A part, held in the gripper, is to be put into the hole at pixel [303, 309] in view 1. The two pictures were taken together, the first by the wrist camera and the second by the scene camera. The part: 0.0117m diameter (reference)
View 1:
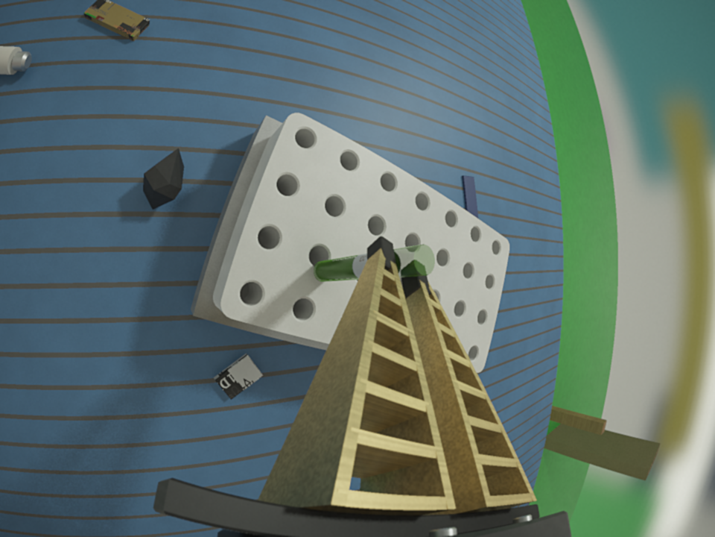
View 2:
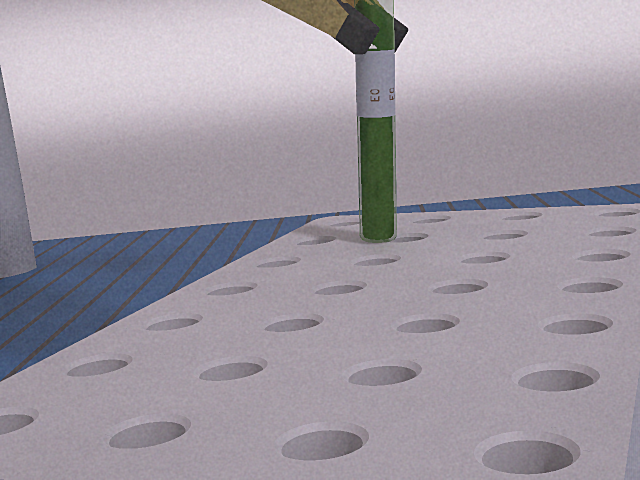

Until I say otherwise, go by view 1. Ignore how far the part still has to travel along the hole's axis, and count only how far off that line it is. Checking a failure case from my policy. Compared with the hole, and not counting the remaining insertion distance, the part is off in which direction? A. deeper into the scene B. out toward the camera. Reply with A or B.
A
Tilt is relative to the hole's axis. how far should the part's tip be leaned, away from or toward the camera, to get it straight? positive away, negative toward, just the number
+4°
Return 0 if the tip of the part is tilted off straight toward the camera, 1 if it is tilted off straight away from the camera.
0
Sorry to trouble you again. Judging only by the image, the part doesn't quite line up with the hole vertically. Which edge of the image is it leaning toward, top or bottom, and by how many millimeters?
Top, 22.6 mm
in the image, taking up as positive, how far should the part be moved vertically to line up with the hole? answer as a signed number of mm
-22.6 mm
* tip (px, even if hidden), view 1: x=321, y=271
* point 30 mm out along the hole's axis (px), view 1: x=327, y=317
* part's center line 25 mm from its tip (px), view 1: x=346, y=268
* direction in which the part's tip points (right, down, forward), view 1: [-0.58, 0.06, 0.81]
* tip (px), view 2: x=378, y=238
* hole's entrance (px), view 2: x=314, y=240
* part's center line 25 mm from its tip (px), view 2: x=376, y=159
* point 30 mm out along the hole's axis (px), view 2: x=304, y=148
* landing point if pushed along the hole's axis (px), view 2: x=378, y=240
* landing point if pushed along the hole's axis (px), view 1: x=321, y=271
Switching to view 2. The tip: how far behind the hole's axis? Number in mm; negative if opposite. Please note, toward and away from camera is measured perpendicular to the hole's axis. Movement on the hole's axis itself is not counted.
-11.6
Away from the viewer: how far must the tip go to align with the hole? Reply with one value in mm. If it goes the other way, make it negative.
11.6
